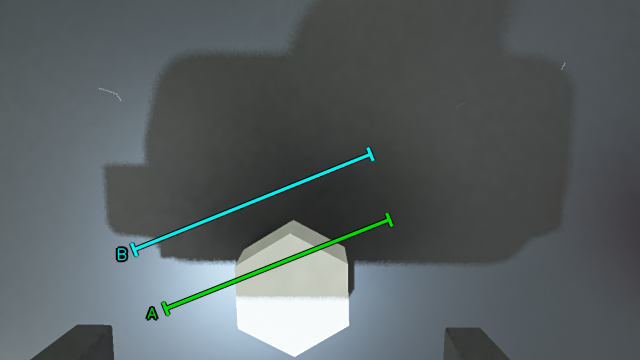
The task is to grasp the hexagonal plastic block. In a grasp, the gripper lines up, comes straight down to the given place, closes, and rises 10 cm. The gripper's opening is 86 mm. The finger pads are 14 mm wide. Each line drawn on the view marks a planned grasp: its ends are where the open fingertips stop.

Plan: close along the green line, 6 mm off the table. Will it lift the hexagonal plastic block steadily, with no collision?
Yes
